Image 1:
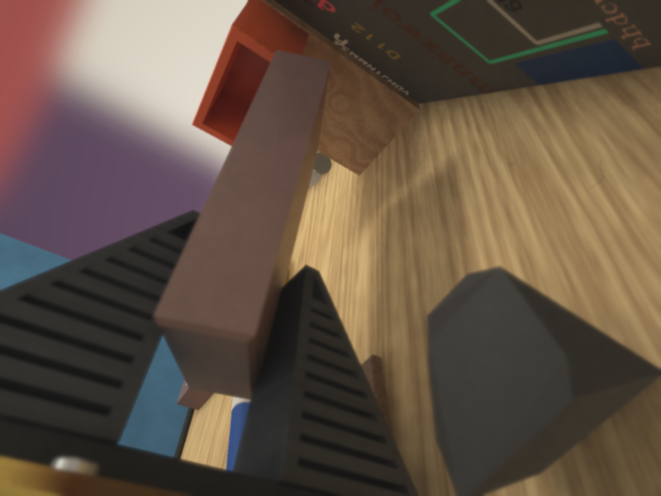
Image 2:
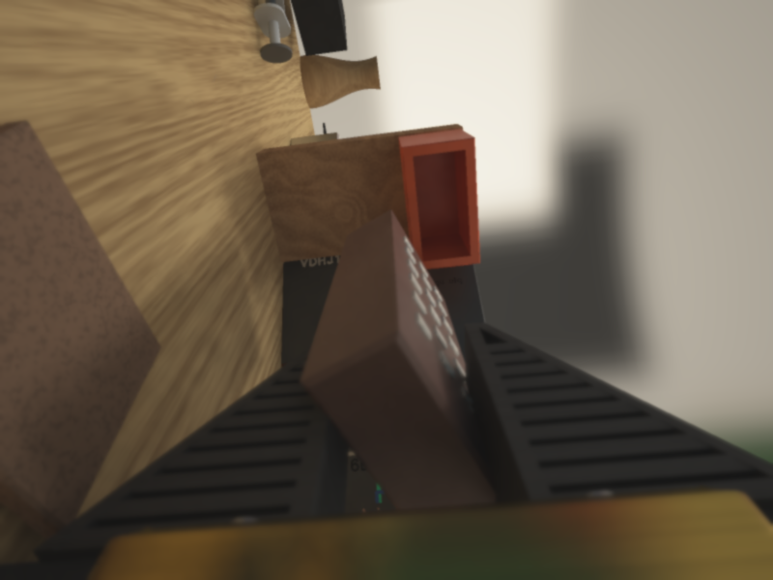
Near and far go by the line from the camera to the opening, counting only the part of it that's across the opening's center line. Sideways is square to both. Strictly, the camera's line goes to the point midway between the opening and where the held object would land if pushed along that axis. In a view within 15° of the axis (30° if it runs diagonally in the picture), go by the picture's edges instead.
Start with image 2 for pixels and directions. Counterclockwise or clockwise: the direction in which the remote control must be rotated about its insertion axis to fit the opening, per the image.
clockwise
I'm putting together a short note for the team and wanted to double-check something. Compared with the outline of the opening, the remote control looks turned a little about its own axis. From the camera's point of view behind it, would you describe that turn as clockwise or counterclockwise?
Counterclockwise
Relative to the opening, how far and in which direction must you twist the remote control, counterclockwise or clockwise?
Twist it 23° clockwise.
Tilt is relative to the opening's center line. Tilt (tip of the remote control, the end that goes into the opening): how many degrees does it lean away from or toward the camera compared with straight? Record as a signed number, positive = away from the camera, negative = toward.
4°
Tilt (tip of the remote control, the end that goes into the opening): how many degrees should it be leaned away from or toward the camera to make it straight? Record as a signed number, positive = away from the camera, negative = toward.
-4°
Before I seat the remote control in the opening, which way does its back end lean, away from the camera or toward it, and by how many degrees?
Toward the camera, by 4 degrees.
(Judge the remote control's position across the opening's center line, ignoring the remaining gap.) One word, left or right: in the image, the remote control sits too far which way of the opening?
left
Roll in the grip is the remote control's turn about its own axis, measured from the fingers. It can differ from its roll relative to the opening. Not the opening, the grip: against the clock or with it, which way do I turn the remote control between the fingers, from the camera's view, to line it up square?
with
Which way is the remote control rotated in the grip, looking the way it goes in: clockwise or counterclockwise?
counterclockwise
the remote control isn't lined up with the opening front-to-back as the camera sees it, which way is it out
back, away from the camera
